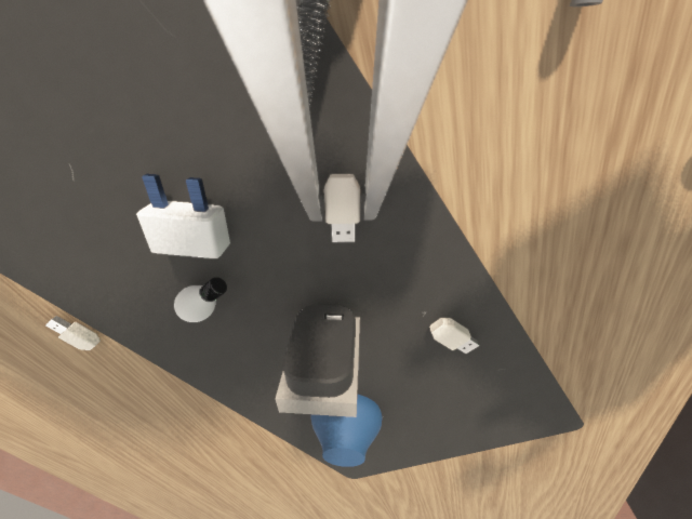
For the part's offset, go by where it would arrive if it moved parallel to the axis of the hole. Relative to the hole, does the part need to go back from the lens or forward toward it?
Forward toward the lens, 3.8 mm.
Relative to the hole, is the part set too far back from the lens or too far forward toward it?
Too far back from the lens, 3.8 mm.
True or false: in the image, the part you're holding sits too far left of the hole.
False
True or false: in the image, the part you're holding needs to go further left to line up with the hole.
True
